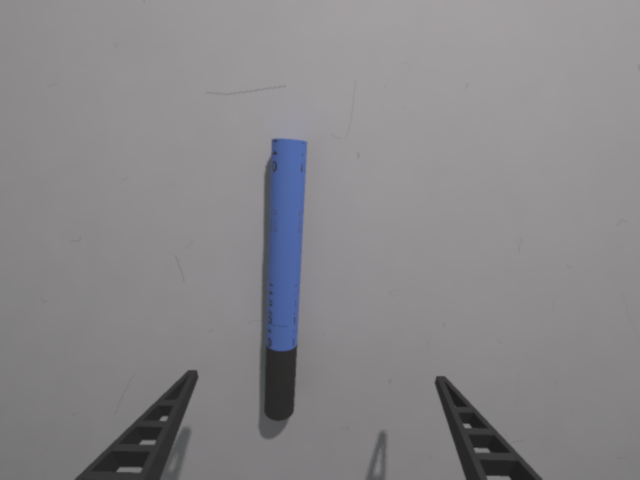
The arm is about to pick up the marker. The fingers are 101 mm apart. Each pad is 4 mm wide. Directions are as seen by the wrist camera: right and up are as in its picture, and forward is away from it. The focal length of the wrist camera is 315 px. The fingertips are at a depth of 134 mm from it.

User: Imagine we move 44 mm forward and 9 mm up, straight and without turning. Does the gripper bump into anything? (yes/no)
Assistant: yes

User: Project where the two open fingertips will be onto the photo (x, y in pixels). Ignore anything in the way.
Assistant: [228, 323] and [407, 328]

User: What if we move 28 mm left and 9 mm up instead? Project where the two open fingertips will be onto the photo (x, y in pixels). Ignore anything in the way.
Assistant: [131, 352] and [368, 358]

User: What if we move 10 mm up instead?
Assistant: [197, 351] and [435, 356]

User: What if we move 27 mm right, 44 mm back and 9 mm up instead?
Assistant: [234, 407] and [588, 415]
